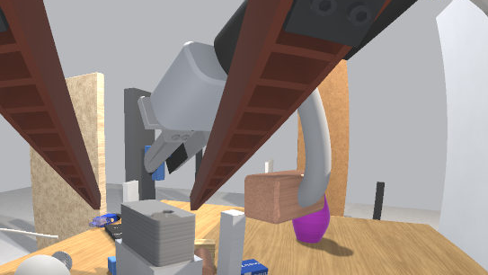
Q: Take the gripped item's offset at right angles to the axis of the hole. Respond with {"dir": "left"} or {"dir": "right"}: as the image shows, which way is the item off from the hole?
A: {"dir": "left"}
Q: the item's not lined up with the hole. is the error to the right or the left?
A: to the left
